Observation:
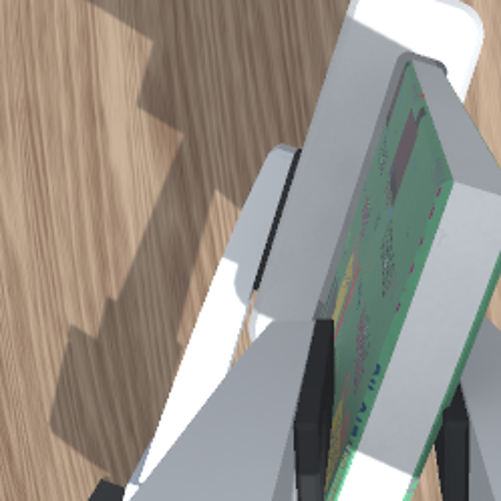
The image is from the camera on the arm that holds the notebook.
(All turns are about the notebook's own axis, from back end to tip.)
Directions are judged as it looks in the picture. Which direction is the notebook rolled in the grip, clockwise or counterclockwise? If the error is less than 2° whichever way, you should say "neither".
Clockwise
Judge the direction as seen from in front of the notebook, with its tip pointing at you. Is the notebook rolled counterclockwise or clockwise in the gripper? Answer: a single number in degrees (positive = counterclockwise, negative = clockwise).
19
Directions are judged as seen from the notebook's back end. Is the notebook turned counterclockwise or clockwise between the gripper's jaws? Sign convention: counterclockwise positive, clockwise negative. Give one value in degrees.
-19
